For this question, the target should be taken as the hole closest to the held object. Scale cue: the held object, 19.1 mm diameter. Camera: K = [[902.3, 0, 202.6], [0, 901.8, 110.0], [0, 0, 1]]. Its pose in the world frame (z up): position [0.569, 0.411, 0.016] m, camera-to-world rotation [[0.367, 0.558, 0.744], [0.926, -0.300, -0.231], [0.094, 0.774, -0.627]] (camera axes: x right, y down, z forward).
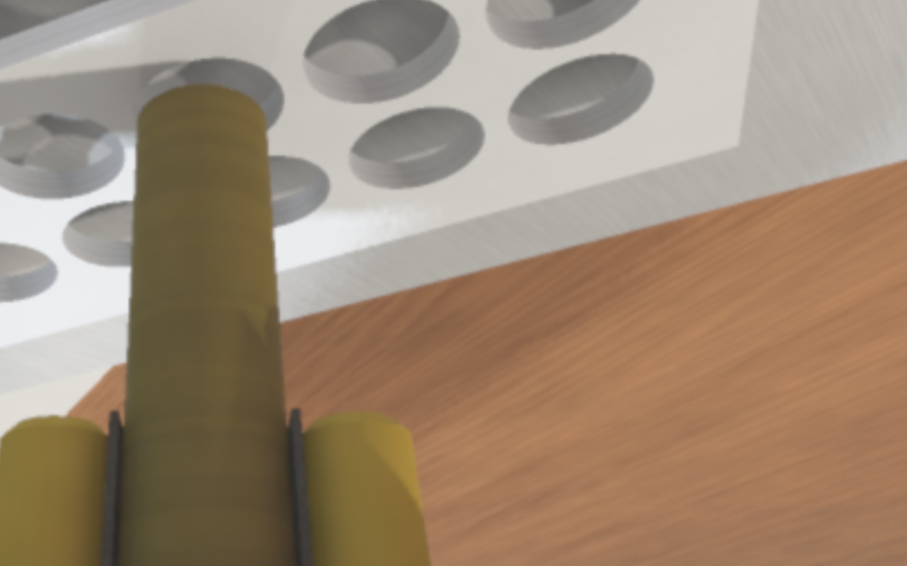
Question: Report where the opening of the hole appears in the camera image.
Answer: (209, 108)

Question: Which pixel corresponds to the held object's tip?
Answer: (201, 119)

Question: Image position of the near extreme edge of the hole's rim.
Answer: (203, 58)

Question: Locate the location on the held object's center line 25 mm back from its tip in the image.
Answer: (203, 272)

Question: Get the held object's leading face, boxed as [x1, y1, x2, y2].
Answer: [144, 83, 258, 152]

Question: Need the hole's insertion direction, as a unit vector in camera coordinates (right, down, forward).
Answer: [-0.09, -0.77, 0.63]

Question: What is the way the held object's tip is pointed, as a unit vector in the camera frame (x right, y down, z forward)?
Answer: [-0.01, -0.79, 0.61]

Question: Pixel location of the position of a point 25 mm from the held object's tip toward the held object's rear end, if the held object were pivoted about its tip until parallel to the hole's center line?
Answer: (219, 269)

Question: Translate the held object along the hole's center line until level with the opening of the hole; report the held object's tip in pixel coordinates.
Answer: (199, 101)

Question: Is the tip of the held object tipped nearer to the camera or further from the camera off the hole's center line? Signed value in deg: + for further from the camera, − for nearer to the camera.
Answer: -1

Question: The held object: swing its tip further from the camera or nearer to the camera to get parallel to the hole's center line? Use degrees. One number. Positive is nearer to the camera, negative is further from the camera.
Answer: -1

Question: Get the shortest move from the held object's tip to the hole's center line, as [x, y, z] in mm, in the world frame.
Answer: [2.4, 0.7, 0.0]

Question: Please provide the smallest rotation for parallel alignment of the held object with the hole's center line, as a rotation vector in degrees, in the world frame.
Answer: [-5, 1, 0]

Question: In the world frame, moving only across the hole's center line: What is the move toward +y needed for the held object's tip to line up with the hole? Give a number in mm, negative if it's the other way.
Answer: 0.7

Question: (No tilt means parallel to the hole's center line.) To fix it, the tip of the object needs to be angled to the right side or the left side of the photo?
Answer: It needs to be angled to the left side.

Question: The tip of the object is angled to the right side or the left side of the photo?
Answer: It is angled to the right side.

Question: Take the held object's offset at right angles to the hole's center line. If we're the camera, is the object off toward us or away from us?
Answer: toward us
